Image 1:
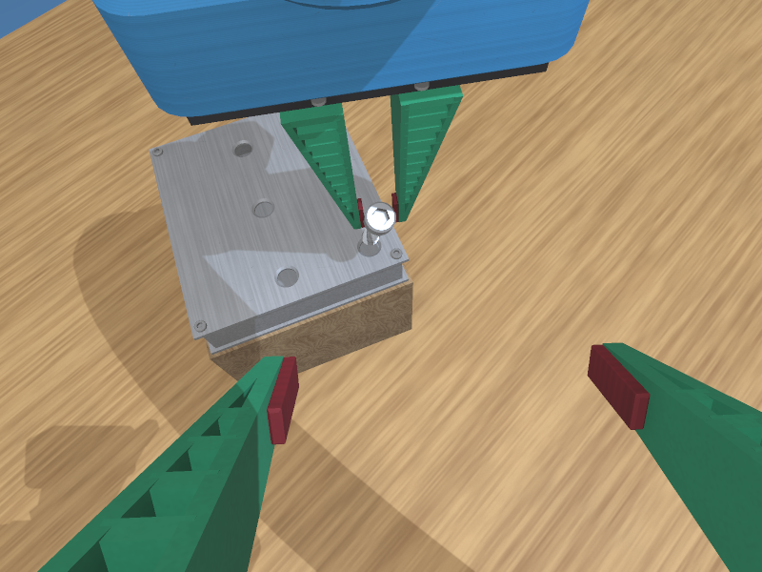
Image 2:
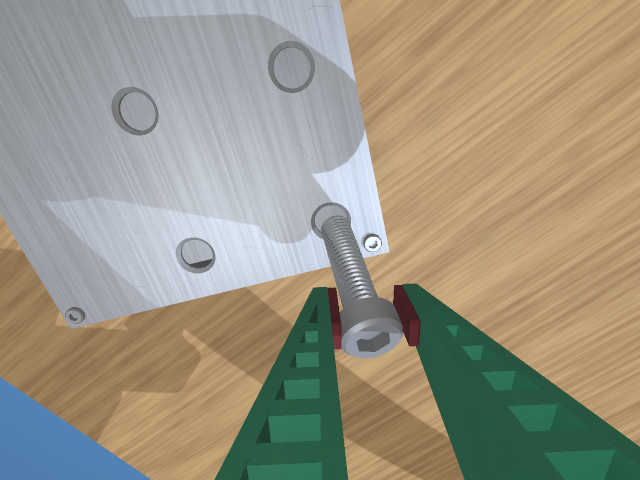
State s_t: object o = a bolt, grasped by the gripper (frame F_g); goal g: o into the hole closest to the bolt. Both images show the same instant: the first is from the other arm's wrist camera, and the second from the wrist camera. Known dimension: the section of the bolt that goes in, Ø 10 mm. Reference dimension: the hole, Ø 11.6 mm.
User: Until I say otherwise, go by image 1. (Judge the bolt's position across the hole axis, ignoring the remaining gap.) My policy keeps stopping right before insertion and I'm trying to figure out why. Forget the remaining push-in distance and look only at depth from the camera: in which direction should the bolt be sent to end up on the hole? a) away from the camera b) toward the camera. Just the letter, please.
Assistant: b
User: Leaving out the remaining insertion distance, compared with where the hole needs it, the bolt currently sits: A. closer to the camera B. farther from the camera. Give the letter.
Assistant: B
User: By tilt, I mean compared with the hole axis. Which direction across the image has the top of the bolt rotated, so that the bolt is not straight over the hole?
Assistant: Right
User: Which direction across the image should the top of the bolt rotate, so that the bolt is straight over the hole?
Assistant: Left
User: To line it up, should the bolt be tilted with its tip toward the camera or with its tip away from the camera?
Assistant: Tilt it 19° with its tip toward the camera.
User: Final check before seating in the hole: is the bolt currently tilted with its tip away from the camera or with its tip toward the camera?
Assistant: It is tilted with its tip 19° away from the camera.
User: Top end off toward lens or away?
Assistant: toward
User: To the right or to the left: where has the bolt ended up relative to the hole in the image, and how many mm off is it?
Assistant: To the right, 1 mm
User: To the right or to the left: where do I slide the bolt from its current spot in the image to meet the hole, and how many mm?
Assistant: To the left, 1 mm
